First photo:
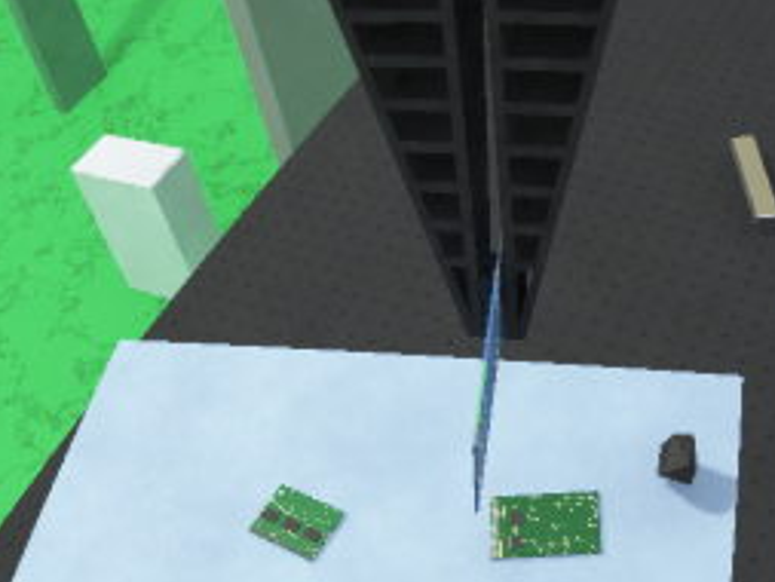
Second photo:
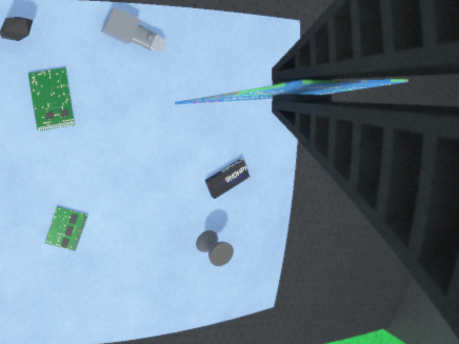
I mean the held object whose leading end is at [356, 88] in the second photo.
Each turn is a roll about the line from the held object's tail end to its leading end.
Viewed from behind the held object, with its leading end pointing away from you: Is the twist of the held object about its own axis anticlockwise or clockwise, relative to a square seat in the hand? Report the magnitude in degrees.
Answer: anticlockwise, 7.0 degrees
